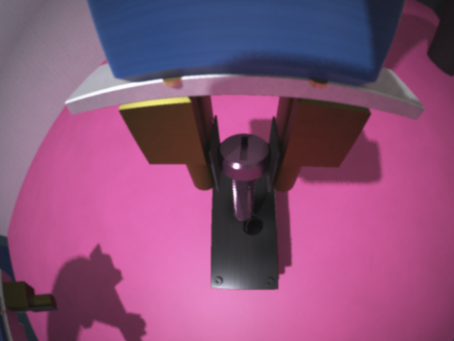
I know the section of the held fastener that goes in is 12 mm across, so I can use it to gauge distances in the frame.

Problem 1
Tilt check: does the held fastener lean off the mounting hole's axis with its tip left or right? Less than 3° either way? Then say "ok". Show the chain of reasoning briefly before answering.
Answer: Tip at (243, 212)
50 mm back along its center line: (244, 151)
If it were straight, that would be at (221, 189)
The difference has a component of 20.6 px right
At about 2.45 px/mm, that's 20.6 / 2.45 = 8.4 mm
Its rear end leans asin(8.4 / 50) = 10° that way, so its tip points left
Answer: Left

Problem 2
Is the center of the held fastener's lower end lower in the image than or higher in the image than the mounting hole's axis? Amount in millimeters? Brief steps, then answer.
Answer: Tip at (243, 212), mounting hole at (252, 224)
Gap along the axis ≈ 9.1 mm
Pushed straight in, it lands at (245, 215)
Its miss has a component of 9.2 px up in the image
Scale that way ≈ 1.48 px/mm
Offset = 9.2 / 1.48 = 6.2 mm
Answer: Higher, 6.2 mm

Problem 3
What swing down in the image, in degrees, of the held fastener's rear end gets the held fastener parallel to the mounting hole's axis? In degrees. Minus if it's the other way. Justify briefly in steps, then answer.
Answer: Tip at (243, 212)
50 mm back along its center line: (244, 151)
If it were straight, that would be at (221, 189)
The difference has a component of 40.7 px up in the image
At about 2.3 px/mm, that's 40.7 / 2.3 = 17.7 mm
Its rear end leans asin(17.7 / 50) = 21° that way, so its tip points down in the image
Answer: 21
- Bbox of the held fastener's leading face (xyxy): [234, 205, 252, 220]
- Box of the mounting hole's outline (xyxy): [243, 214, 262, 233]
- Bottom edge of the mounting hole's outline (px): (252, 233)
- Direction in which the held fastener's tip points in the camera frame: [0.00, 0.67, 0.75]
